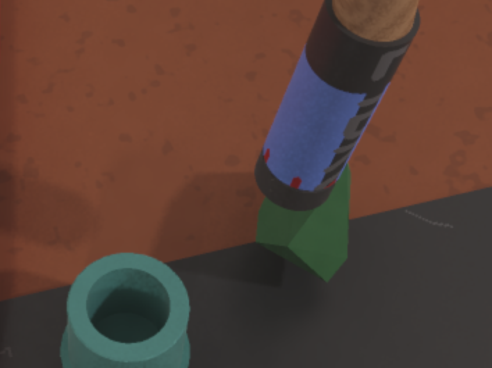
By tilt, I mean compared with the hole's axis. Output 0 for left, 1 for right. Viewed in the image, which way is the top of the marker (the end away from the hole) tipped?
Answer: 1
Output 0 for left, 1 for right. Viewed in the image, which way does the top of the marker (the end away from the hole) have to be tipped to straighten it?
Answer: 0
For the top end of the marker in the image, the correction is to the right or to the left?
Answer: left
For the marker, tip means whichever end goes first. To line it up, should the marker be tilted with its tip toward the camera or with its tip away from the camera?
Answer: Tilt it 2° with its tip away from the camera.
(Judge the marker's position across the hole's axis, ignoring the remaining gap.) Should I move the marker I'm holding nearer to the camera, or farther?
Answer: I should move it nearer.
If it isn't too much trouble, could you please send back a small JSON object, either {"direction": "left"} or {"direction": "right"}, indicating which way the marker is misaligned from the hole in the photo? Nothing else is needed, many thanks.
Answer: {"direction": "right"}
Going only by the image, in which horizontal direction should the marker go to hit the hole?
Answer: Leftward
